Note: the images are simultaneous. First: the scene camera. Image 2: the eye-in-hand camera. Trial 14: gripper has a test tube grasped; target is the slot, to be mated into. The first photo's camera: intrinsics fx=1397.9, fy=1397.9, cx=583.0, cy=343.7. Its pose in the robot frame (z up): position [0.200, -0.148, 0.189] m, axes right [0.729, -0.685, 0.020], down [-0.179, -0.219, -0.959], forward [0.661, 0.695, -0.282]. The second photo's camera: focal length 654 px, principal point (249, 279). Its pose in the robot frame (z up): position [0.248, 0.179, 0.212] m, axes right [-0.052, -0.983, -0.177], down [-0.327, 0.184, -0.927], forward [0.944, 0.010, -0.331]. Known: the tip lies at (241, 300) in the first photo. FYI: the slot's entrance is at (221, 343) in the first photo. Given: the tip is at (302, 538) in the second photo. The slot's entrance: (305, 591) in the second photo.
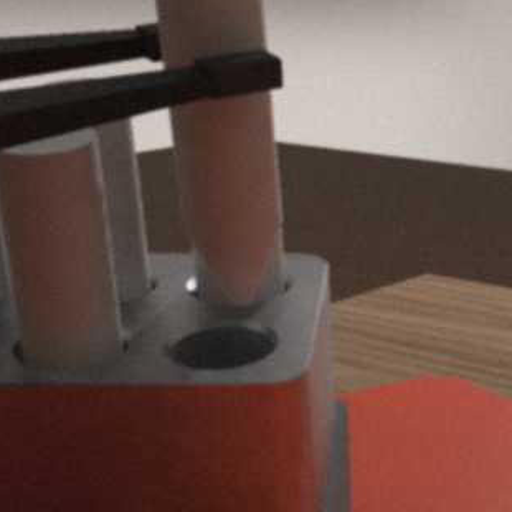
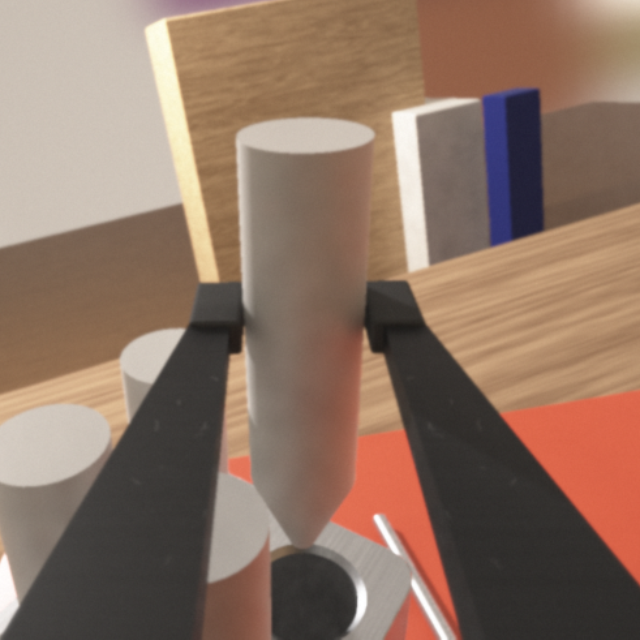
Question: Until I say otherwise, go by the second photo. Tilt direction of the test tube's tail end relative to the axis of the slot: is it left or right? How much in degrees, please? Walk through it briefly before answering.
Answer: Tip at (302, 538)
50 mm back along its center line: (303, 379)
If it were straight, that would be at (304, 376)
The difference has a component of 1.4 px left
At about 4.48 px/mm, that's 1.4 / 4.48 = 0.3 mm
Its tail end leans asin(0.3 / 50) = 0° that way
Answer: 0°

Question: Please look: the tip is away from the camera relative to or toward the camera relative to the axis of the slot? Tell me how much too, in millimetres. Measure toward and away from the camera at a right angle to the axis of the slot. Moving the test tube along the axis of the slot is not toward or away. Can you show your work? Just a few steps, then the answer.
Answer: The second photo: tip at (302, 538), slot at (305, 591)
The first photo: tip at (241, 300), slot at (221, 343)
Let g be the gap along the axis, d the offset away from the second photo's camera, and s the offset to the right in the second photo
s ≈ -1.0 mm
In the second photo it looks 12.2 mm out along the axis: 0.63 g + 0.78 d = 12.2
In the first photo it looks 11.1 mm out along the axis: 0.89 g + 0.15 d - 0.42 s = 11.1
Solving: g = 10.8 mm, d = 6.9 mm
Answer: 6.9 mm away

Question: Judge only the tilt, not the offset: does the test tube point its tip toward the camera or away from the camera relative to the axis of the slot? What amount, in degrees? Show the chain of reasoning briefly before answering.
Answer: Tip at (302, 538)
50 mm back along its center line: (303, 379)
If it were straight, that would be at (304, 376)
The difference has a component of 2.3 px toward the camera
At about 2.55 px/mm, that's 2.3 / 2.55 = 0.9 mm
Its tail end leans asin(0.9 / 50) = 1° that way, so its tip points away from the camera
Answer: 1° away
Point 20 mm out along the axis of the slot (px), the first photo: (215, 276)
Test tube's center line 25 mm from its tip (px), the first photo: (232, 214)
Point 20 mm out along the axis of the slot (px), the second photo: (306, 533)
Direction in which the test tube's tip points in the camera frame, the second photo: [0.03, 0.89, 0.45]
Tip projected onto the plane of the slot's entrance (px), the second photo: (302, 568)
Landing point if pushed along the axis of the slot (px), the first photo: (244, 336)
